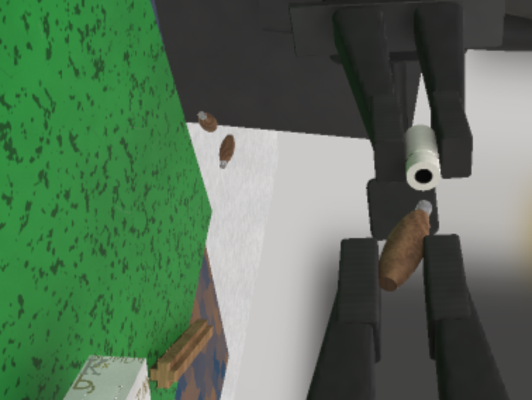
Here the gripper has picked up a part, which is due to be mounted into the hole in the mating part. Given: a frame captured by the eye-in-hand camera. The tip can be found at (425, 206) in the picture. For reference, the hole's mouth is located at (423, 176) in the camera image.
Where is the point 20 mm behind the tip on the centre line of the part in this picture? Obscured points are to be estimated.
(404, 248)
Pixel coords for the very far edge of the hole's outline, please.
(424, 183)
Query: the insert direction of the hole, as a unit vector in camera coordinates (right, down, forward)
[-0.05, -0.64, 0.77]
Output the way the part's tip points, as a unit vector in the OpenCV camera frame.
[0.29, -0.62, 0.72]
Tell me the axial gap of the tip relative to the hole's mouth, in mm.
10
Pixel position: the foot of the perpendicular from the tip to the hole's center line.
(425, 195)
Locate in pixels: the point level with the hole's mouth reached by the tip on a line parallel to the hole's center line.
(423, 187)
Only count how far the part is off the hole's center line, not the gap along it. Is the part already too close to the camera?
No
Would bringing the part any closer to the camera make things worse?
No
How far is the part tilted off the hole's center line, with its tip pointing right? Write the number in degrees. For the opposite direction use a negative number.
19.8
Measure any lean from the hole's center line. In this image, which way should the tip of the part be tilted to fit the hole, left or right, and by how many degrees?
Left, 19.8 degrees
